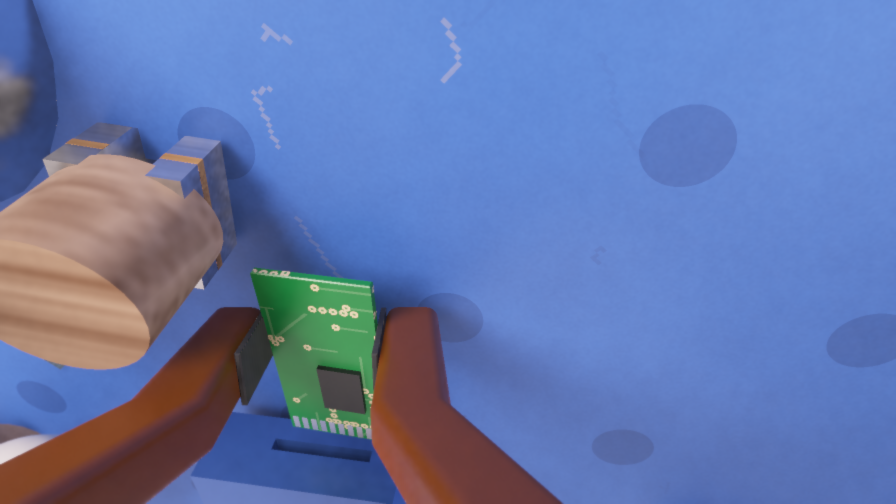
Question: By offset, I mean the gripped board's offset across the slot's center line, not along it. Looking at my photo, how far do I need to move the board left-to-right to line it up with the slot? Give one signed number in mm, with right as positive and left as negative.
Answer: -4.8 mm

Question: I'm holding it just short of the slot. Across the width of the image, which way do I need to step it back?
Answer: To the left.

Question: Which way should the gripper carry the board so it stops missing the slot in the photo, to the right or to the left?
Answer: It should carry it to the left.

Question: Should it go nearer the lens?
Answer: No

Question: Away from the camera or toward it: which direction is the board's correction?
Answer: Away from the camera.

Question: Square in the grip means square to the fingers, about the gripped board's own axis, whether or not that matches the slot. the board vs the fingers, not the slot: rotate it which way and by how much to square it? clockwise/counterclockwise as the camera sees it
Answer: counterclockwise, 11.4°

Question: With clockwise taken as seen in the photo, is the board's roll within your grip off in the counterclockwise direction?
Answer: No

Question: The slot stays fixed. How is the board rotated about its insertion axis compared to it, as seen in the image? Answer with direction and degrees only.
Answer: clockwise 3.0 degrees

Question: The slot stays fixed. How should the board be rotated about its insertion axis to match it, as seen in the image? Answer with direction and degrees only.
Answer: counterclockwise 3.0 degrees
